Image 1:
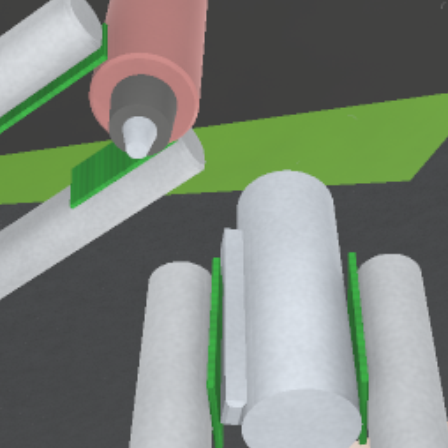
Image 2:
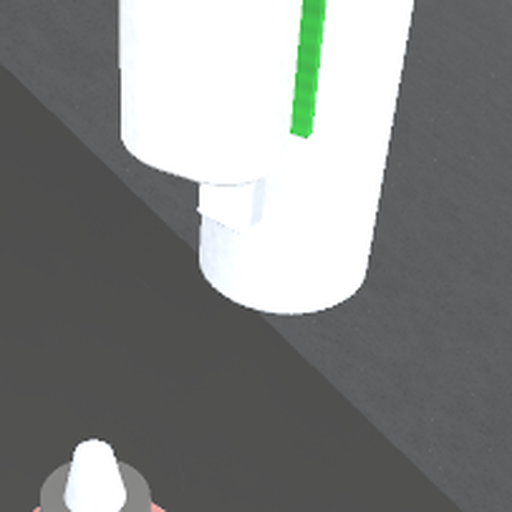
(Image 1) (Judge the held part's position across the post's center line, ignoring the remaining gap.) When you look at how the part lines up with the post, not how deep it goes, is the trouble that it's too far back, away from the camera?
Yes
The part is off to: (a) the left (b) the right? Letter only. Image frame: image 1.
b
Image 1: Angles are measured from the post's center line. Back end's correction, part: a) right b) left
b
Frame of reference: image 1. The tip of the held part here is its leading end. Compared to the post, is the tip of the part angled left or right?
Left.
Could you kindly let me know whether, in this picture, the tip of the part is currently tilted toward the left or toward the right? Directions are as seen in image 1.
The tip is tilted toward the left.
